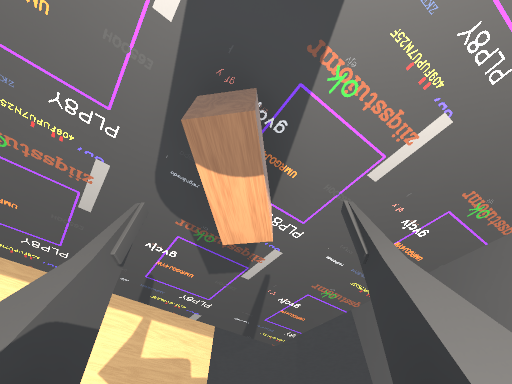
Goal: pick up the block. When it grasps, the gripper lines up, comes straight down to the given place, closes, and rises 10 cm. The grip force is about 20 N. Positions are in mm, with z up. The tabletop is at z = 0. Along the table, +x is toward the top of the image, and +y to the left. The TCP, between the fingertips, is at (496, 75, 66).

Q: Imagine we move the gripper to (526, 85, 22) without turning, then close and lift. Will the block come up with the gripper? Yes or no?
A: Yes
